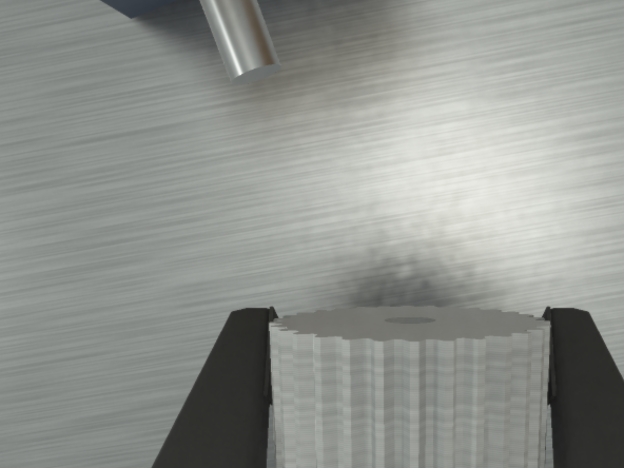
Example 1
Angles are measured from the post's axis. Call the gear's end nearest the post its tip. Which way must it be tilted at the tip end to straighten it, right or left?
left

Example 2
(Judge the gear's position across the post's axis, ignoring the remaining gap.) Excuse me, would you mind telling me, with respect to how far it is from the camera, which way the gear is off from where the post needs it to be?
Too near the camera

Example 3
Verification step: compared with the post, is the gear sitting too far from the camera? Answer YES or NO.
NO

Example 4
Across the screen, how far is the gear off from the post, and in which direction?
9.4 mm to the right
